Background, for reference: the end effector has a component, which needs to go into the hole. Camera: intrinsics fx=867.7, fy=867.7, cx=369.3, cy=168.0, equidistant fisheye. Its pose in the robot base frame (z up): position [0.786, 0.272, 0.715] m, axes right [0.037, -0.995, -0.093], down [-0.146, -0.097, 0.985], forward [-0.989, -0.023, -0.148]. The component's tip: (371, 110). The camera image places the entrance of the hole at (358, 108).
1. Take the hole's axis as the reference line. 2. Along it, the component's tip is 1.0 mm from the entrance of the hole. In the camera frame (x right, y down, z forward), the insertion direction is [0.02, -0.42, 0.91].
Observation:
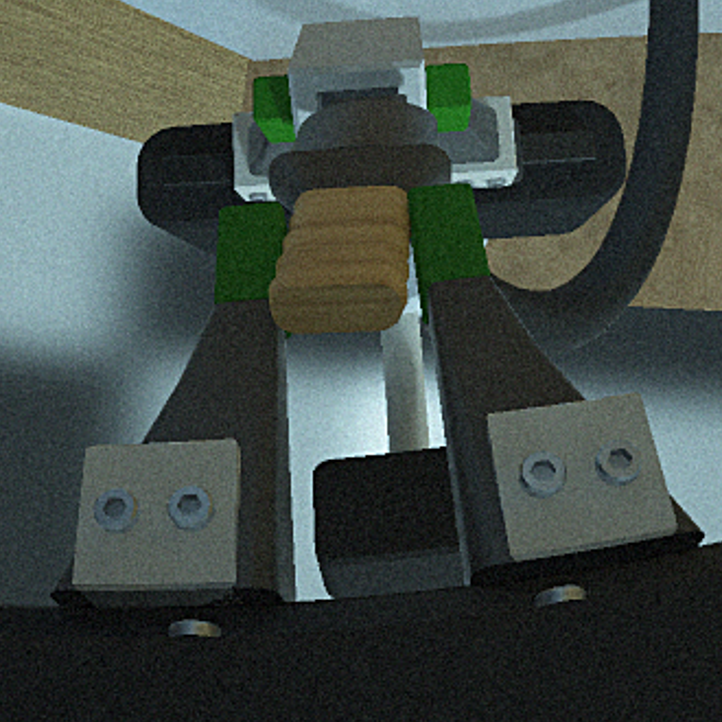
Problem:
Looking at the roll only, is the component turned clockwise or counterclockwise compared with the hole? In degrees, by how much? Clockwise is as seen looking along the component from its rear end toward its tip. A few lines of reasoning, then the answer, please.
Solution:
Across its tip, its midline runs from (339, 112) to (403, 108)
Matched to the hole, that would run from (339, 111) to (403, 108)
So it's rolled about 1° counterclockwise
Answer: Counterclockwise, 1°

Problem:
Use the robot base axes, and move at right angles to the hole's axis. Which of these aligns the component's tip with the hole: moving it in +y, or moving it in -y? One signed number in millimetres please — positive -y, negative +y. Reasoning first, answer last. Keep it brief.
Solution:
Move right ≈ -2.5 mm, along [0.02, -1.00, -0.02]
Move away from the camera ≈ 0.1 mm, along [-0.55, -0.03, 0.84]
y: -2.5 × -1.0 + 0.1 × -0.03 = 2.5 mm
Answer: -2.5

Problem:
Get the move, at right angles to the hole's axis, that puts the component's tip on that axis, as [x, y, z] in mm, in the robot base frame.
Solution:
[-0.1, 2.5, 0.2]

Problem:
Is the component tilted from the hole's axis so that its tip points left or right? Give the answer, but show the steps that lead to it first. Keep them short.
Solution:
Tip at (371, 110)
50 mm back along its center line: (347, 243)
If it were straight, that would be at (364, 242)
The difference has a component of 17.0 px left
At about 7.43 px/mm, that's 17.0 / 7.43 = 2.3 mm
Its rear end leans asin(2.3 / 50) = 3° that way, so its tip points right
Answer: Right

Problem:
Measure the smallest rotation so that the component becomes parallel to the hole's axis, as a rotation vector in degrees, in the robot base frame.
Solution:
[1, 0, -2]
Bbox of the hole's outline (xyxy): [315, 86, 400, 129]
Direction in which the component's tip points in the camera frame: [0.07, -0.42, 0.91]
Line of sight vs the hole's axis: 21°
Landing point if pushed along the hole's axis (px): (371, 108)
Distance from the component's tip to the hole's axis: 2.5 mm
